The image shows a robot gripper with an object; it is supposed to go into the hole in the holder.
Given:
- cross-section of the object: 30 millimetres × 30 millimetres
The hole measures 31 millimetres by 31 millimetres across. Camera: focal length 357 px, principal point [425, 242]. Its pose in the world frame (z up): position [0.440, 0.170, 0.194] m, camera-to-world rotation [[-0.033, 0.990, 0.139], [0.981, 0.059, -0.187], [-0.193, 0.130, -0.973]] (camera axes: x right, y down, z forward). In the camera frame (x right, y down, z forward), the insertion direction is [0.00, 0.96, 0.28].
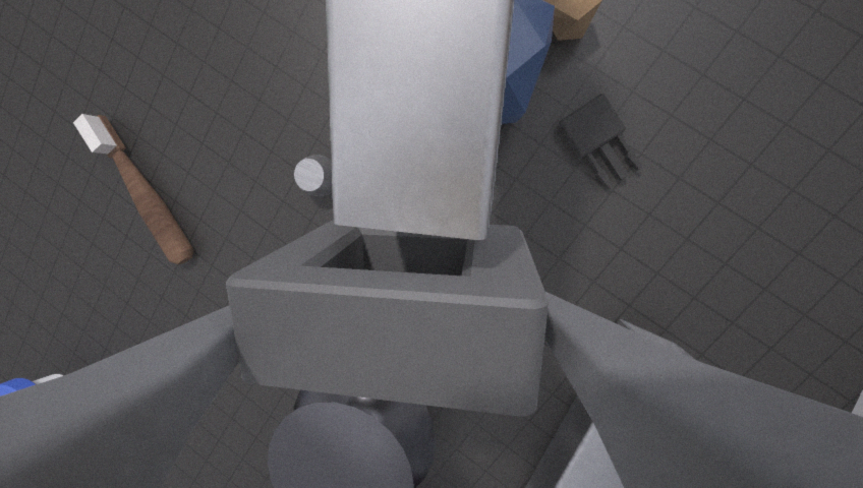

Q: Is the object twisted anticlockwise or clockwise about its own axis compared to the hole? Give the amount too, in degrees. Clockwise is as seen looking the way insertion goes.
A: clockwise, 3 deg
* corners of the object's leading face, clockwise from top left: [329, 224], [380, 196], [492, 206], [486, 241]
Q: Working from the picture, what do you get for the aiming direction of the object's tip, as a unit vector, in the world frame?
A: [0.98, -0.05, -0.18]
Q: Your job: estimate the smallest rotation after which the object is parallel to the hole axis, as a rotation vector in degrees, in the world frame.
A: [0, -1, 3]
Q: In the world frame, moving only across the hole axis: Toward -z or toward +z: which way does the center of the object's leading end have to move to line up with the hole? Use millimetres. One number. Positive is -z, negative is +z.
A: 4.2
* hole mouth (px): [401, 245]
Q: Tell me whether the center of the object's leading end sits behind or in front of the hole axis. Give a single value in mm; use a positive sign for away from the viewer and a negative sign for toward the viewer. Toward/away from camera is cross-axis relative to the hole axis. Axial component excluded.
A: -5.5
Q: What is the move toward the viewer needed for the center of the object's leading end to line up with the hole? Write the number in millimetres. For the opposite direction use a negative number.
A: -5.5
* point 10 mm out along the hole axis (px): [401, 205]
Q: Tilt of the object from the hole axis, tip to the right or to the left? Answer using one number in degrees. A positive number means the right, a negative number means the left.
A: -2
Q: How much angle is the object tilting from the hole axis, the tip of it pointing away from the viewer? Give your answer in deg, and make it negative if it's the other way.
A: 2
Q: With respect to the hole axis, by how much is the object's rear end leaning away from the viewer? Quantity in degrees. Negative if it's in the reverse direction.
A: -2
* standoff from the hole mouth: 9.1 mm
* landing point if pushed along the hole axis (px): [422, 252]
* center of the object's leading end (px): [422, 213]
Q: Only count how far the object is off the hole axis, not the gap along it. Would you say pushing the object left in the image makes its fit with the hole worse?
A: No
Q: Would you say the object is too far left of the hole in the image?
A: No
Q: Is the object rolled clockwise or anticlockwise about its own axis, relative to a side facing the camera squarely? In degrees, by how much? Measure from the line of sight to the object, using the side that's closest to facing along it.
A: clockwise, 12 deg
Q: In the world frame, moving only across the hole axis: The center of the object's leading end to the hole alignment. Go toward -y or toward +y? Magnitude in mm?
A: -y, 6.0 mm
